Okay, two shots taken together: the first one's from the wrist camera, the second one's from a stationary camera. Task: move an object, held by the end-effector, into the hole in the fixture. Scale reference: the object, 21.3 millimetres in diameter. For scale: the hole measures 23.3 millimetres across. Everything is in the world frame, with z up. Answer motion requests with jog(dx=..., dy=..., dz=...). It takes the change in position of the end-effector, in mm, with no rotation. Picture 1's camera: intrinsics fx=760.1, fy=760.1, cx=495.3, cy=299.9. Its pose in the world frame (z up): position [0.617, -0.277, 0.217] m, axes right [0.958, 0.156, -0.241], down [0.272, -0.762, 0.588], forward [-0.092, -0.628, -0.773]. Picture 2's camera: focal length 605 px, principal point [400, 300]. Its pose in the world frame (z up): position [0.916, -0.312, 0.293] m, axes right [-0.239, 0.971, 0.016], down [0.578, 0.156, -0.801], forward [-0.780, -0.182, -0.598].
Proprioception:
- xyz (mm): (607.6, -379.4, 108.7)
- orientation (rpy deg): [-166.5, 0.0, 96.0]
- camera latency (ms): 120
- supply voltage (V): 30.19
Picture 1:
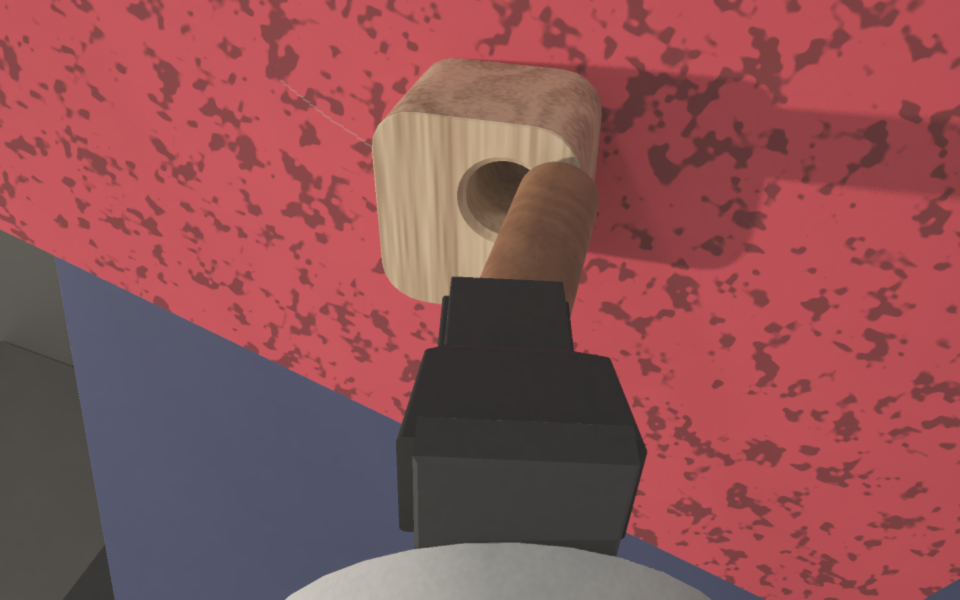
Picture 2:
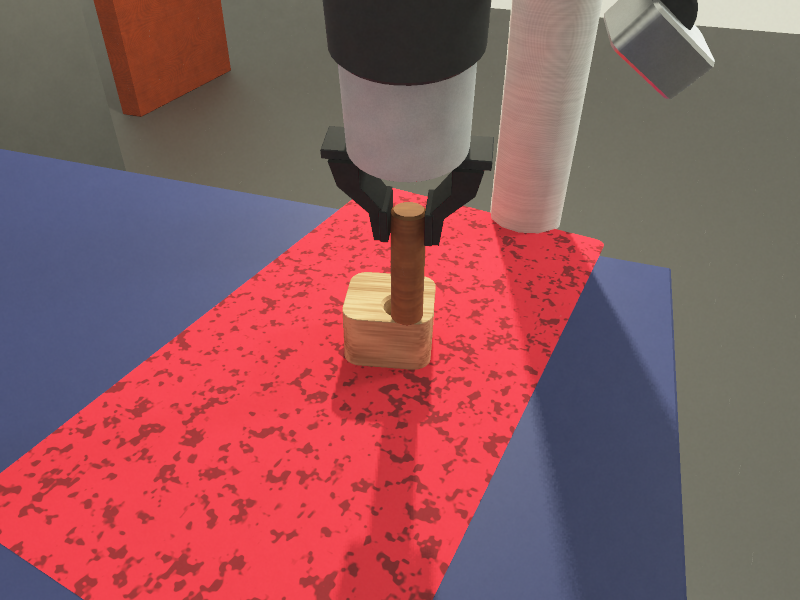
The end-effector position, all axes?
(607.6, -379.4, 108.7)
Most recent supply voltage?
30.19 V
